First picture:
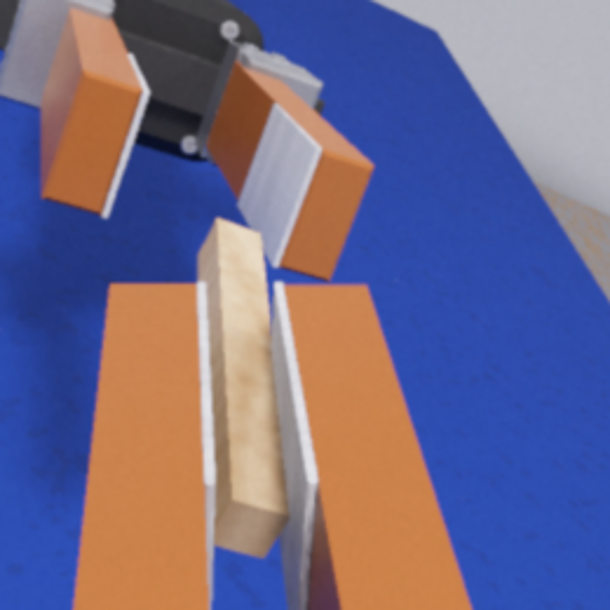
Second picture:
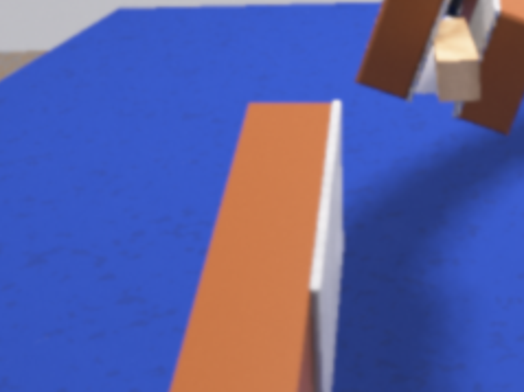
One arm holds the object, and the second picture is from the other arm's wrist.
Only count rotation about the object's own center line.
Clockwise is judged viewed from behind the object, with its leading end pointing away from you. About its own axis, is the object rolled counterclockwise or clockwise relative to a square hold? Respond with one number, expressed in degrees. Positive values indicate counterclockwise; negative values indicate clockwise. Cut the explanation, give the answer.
-22.6
